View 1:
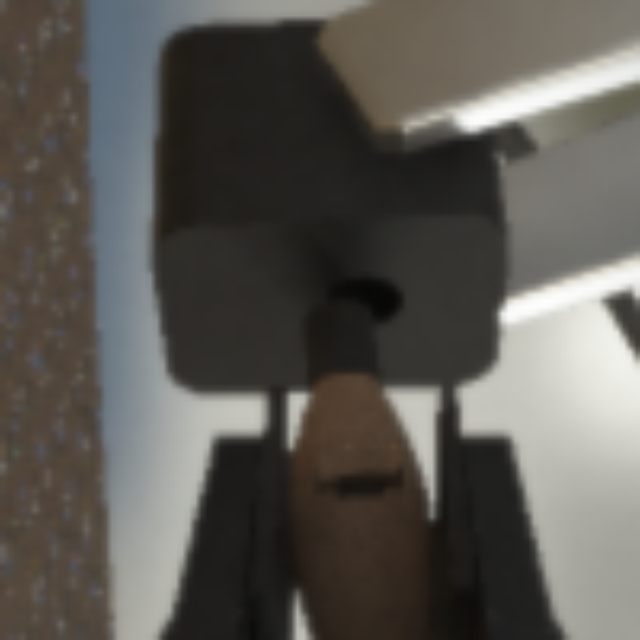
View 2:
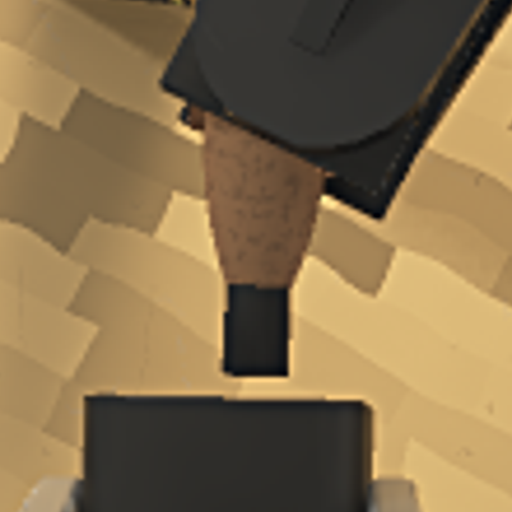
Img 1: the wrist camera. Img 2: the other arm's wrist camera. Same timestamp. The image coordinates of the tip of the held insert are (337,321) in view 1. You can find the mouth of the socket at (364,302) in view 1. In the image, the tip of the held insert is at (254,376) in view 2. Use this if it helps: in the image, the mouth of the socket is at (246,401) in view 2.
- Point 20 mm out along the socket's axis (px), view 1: (377,494)
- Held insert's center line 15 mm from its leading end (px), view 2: (262,211)
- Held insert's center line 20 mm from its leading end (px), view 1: (358,513)
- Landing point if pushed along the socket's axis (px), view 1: (336,300)

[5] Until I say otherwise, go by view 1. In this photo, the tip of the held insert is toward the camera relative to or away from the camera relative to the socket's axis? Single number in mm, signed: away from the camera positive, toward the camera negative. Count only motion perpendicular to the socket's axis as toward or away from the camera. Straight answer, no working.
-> -0.6

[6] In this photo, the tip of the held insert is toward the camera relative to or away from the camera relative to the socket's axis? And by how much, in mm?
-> Toward, 0.6 mm
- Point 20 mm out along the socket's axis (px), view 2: (252,179)
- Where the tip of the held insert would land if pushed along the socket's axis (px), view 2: (253,402)
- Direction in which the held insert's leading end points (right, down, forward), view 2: [-0.04, 1.00, -0.08]
